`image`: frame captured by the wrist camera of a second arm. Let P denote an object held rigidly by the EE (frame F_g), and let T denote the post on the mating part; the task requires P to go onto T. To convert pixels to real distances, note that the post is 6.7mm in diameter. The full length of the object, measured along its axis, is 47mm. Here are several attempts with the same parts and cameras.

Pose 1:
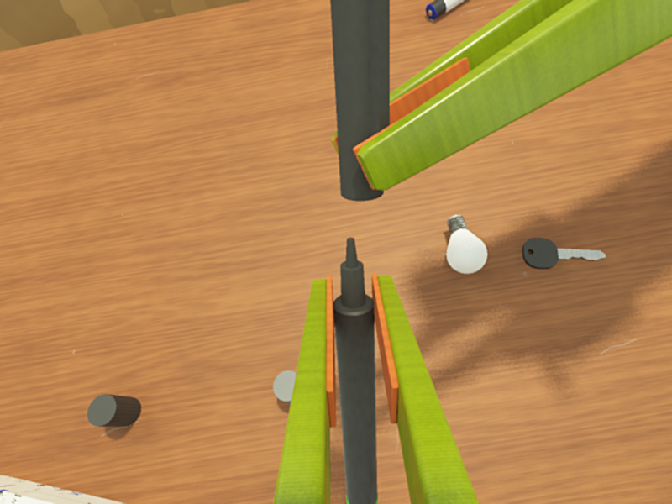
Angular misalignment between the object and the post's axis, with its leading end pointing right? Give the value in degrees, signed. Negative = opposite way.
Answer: 0
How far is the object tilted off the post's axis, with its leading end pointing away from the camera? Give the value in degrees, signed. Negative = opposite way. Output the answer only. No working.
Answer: 0
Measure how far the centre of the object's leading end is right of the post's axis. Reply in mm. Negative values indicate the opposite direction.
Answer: +3.3
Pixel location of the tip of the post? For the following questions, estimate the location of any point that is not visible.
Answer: (350, 239)

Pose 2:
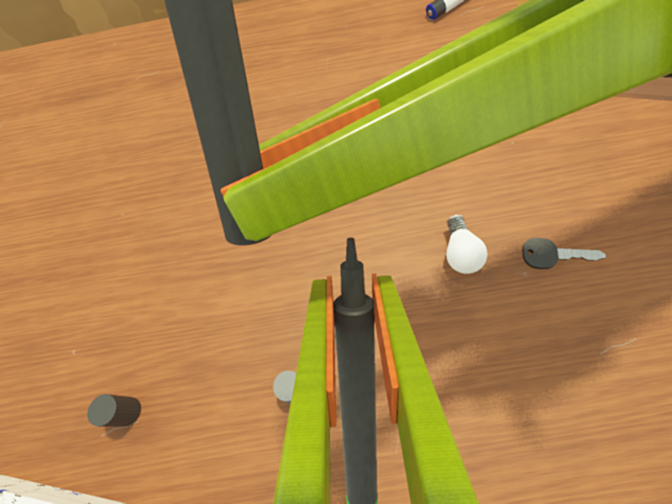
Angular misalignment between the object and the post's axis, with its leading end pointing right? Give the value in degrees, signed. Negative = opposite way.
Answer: +2
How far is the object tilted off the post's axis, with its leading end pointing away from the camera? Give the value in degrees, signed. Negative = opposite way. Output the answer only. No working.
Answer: +3
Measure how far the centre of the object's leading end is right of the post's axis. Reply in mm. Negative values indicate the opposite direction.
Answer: -23.4
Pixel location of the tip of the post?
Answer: (350, 239)

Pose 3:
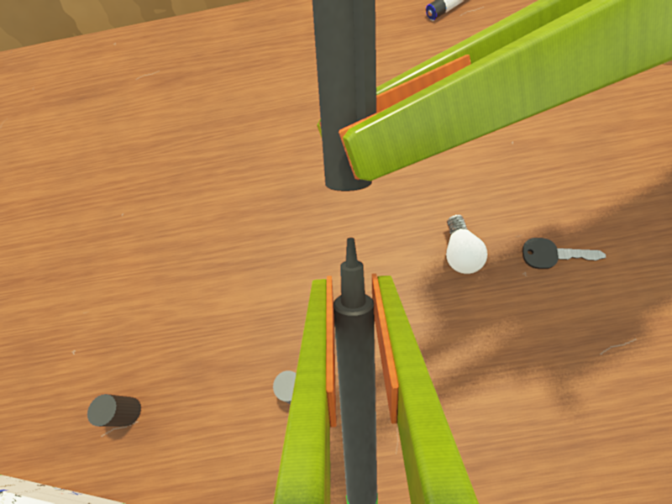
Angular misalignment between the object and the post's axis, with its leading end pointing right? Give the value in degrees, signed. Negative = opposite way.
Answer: 0
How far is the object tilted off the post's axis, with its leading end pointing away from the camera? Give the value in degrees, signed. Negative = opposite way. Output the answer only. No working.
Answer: 0
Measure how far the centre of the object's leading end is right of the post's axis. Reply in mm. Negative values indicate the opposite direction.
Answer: +0.1
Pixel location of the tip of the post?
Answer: (350, 239)

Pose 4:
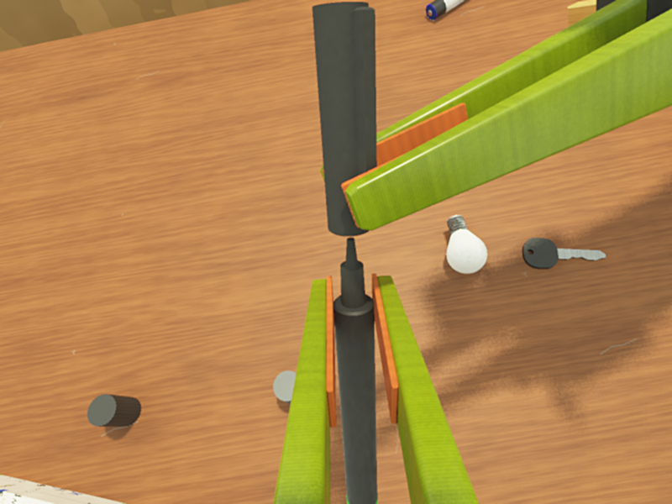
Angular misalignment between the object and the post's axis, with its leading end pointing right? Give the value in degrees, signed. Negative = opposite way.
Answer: 0
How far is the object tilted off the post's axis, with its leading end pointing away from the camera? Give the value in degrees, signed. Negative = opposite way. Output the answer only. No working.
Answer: 0
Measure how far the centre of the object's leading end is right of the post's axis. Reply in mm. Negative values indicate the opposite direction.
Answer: 0.0
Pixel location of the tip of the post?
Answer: (350, 239)

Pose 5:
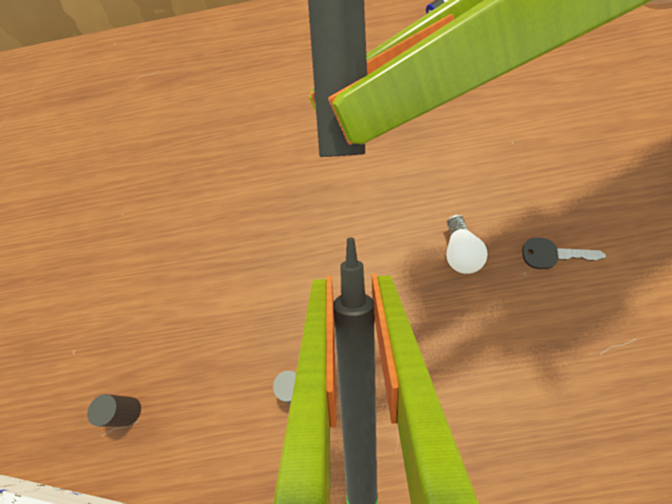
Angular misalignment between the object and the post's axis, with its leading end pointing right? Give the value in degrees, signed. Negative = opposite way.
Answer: +1
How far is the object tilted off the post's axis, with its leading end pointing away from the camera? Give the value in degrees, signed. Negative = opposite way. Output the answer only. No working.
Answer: -12
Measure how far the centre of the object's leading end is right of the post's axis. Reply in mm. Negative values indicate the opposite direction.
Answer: -1.0
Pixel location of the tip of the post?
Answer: (350, 239)
